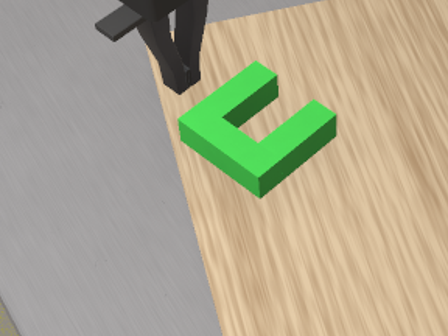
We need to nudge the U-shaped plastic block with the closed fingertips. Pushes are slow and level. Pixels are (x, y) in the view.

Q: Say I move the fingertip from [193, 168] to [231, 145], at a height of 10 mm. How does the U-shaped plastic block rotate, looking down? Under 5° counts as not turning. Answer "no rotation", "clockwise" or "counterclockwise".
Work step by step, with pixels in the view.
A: In the view, it goes mostly right.
The center of mass is at [252, 131].
The push's line passes through the center of mass.
Pushing right, through the center of mass, slides it with almost no turn.
Answer: no rotation
